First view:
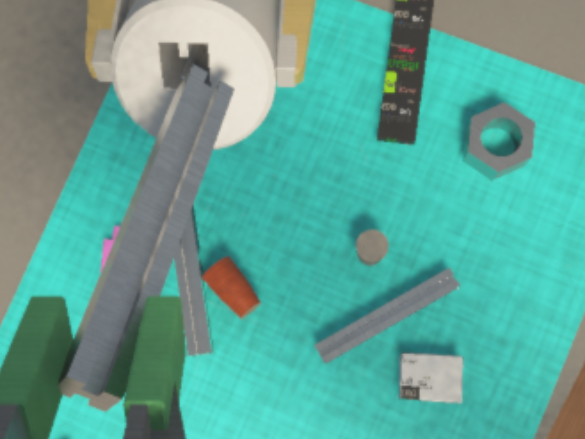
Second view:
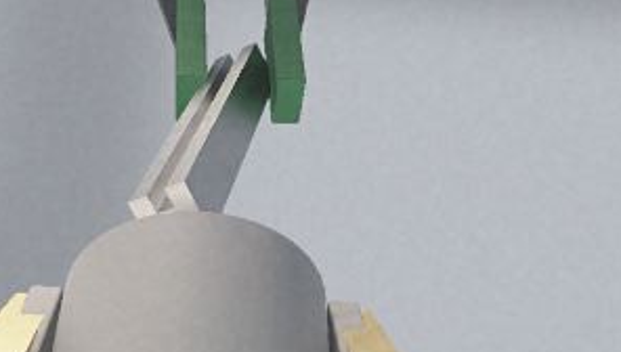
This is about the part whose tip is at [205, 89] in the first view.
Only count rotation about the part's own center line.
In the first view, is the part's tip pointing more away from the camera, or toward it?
away

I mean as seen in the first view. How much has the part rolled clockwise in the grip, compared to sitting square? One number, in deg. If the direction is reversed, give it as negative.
+29

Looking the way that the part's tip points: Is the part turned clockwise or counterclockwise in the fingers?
clockwise
